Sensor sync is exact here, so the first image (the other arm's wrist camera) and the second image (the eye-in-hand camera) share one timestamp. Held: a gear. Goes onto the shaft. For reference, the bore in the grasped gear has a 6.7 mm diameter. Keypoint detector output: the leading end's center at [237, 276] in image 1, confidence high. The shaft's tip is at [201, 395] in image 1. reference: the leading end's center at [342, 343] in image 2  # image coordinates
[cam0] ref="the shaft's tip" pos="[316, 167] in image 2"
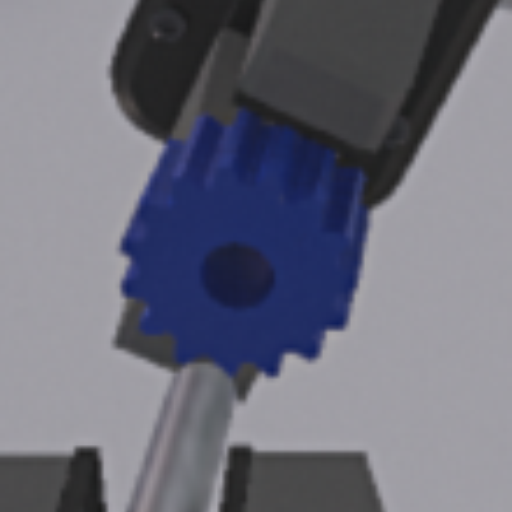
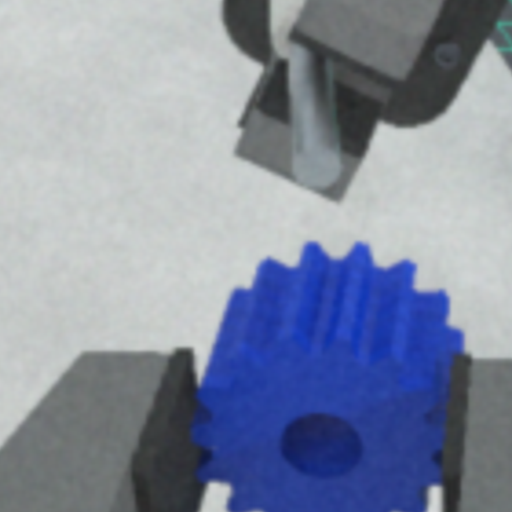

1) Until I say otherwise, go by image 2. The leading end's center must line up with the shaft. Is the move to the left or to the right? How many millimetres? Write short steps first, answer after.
Leading end at [342, 343], shaft at [316, 167]
Gap along the axis ≈ 30.7 mm
Pushed straight on, it lands at [329, 169]
Its miss has a component of 12.0 px to the right
Scale that way ≈ 9.59 px/mm
Offset = 12.0 / 9.59 = 1.3 mm
So: 1.3 mm left

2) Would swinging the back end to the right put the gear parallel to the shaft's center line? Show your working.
Leading end at [342, 343]
10 mm back along its center line: [328, 415]
If it were straight, that would be at [348, 416]
The difference has a component of 20.4 px to the left
At about 12.27 px/mm, that's 20.4 / 12.27 = 1.7 mm
Its back end leans asin(1.7 / 10) = 10° that way, so its leading end points to the right
So: yes
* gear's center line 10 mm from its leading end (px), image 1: [253, 226]
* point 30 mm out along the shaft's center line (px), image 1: [239, 265]
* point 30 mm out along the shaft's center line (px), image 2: [327, 337]
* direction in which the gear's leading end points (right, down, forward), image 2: [0.00, -0.48, 0.88]
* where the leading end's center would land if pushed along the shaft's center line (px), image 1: [198, 411]
